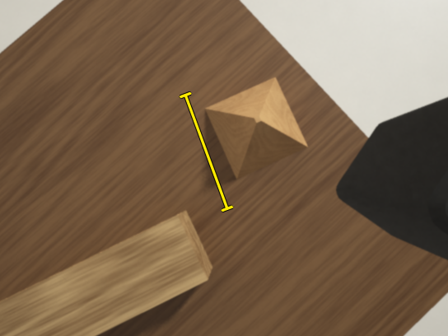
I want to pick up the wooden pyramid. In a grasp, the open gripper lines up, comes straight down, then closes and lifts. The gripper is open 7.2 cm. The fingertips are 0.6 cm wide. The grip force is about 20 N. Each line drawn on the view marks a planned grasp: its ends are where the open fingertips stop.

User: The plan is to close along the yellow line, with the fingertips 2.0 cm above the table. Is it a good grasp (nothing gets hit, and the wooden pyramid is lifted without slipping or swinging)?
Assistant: No
